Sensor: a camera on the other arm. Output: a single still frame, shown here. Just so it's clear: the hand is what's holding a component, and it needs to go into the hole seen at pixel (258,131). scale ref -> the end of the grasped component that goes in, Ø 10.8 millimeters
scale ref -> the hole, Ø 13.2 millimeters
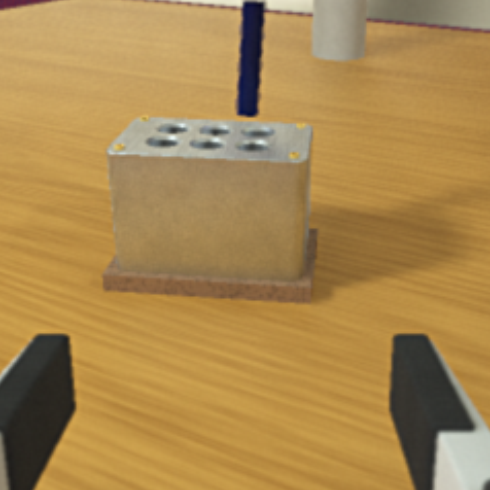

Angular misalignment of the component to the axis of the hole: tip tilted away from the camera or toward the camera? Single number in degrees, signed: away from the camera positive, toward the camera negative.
-4
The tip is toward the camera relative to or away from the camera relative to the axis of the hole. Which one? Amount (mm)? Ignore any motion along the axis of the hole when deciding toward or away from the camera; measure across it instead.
Can't tell exactly from this view: probably between 7.0 mm away and 20.0 mm away. A closer look or another angle would help.
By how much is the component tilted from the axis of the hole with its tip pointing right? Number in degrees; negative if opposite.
-4
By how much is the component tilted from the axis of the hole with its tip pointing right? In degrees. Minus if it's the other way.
-4
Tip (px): (247, 114)
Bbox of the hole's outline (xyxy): [243, 127, 272, 136]
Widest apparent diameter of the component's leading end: 21 px
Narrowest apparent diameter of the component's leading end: 4 px
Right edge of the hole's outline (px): (272, 131)
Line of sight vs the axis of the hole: 73°
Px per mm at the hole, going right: 2.3
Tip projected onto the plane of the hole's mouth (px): (247, 122)
